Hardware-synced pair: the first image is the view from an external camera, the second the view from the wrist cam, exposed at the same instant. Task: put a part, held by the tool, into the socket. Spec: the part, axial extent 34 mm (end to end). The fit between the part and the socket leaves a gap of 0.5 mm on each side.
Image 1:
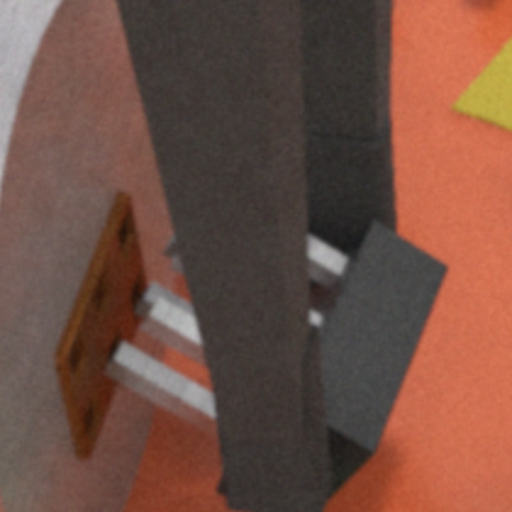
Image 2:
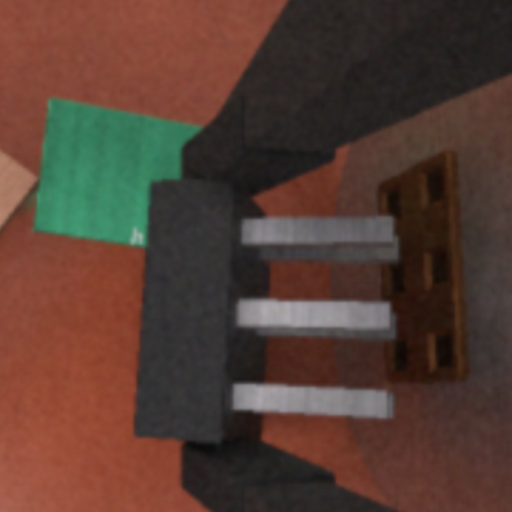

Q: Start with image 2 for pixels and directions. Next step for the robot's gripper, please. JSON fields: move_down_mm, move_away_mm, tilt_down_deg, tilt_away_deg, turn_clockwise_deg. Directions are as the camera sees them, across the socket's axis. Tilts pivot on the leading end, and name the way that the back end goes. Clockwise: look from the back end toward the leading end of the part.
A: {"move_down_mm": -7.3, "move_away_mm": 4.0, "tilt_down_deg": 0, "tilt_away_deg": -33, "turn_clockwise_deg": 1}
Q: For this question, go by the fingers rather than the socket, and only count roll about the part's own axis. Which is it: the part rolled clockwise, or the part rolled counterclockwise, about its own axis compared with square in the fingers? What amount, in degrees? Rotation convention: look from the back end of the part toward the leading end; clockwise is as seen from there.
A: 7.2° counterclockwise
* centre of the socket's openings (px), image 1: (109, 325)
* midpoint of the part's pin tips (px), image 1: (160, 274)
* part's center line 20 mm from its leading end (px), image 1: (285, 348)
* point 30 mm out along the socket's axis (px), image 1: (324, 346)
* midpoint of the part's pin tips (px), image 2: (393, 322)
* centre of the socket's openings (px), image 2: (413, 273)
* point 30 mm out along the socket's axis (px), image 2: (225, 270)
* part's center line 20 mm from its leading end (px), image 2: (259, 319)
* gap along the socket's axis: 5.6 mm
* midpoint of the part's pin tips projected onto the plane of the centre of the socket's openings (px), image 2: (427, 322)
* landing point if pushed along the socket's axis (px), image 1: (121, 270)
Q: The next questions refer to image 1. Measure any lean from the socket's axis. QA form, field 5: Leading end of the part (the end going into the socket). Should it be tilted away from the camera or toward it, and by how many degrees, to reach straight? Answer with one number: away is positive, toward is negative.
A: 22.2°
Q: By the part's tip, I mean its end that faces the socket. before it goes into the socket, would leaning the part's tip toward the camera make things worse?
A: yes
